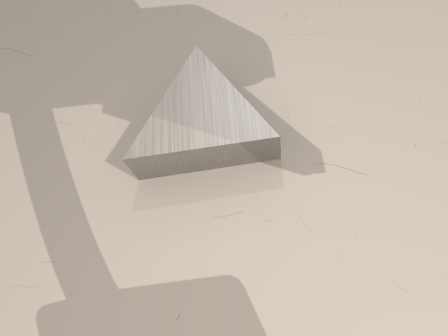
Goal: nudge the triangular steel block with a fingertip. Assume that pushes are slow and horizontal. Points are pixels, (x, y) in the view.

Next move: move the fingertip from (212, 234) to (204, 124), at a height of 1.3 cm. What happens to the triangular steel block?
It slides along with almost no turn.
